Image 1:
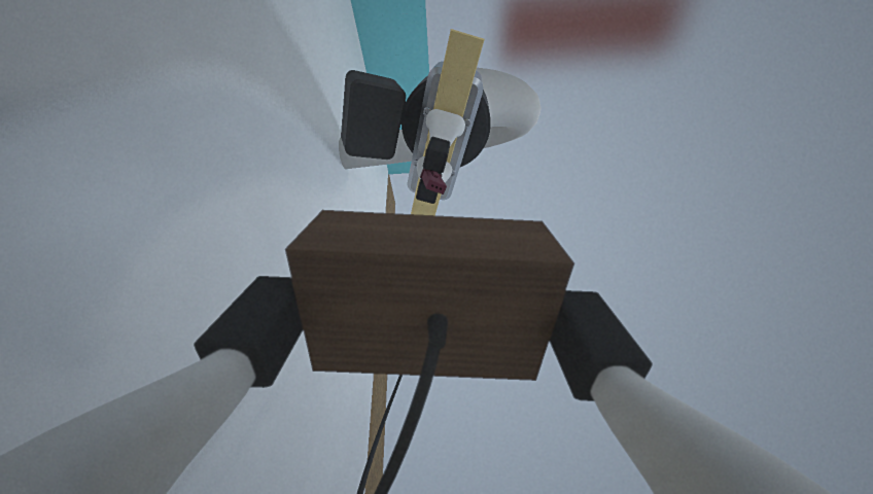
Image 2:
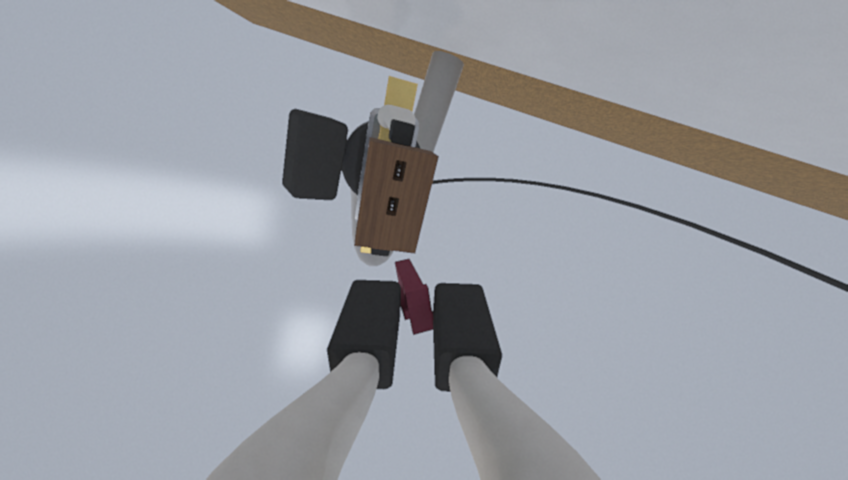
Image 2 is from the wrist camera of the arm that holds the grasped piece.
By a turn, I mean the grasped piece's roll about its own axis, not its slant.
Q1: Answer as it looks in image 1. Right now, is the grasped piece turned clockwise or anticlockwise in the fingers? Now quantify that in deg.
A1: 11° clockwise
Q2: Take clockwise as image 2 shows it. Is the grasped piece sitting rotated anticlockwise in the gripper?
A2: Yes
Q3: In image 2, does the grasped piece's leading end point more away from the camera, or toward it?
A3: Away
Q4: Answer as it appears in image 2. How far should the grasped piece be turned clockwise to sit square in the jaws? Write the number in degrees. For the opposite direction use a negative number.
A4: 11
